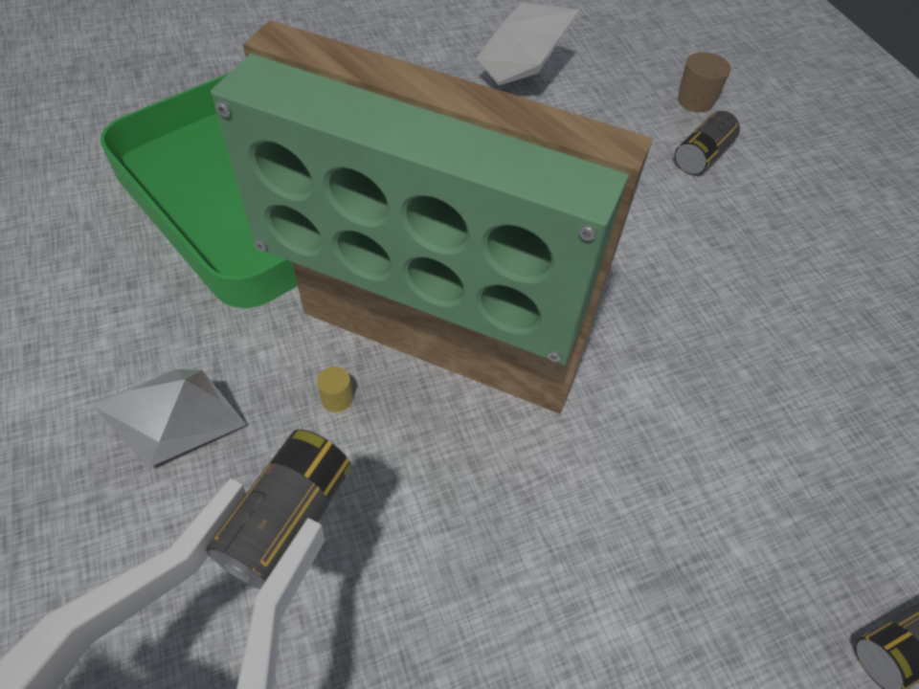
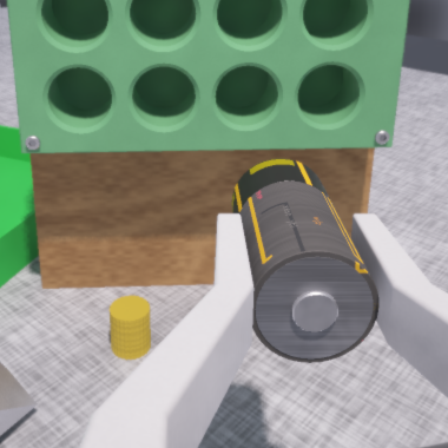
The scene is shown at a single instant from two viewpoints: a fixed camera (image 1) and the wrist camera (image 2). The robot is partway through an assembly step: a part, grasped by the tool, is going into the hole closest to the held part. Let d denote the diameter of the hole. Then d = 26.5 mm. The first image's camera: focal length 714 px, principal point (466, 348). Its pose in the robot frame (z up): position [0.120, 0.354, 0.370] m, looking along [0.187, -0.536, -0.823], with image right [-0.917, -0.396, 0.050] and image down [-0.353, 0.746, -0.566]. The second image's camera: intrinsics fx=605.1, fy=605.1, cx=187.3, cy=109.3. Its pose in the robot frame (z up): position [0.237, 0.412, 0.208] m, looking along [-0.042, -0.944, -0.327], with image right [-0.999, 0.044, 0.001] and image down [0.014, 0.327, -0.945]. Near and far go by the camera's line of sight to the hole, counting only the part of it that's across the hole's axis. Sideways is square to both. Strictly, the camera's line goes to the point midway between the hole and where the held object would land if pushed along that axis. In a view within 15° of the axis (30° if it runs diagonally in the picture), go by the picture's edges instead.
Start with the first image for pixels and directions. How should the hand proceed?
Tilt the part's tail end 3° right, pivoting on its leading end. Move the part 3.1 mm right and 2.5 mm to the near side. Then push it straight in.
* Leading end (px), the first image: (321, 451)
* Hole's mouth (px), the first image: (433, 282)
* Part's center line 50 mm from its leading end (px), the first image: (238, 570)
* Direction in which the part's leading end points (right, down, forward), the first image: [0.43, -0.70, 0.56]
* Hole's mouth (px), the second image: (247, 97)
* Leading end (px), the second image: (278, 201)
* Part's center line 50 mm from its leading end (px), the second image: (314, 309)
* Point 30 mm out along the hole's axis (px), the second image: (258, 122)
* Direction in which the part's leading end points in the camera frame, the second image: [0.00, -0.28, 0.96]
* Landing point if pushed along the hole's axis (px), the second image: (238, 100)
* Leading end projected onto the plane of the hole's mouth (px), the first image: (425, 281)
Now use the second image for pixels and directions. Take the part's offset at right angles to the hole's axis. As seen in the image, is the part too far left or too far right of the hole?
Too far left
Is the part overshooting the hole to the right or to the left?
left
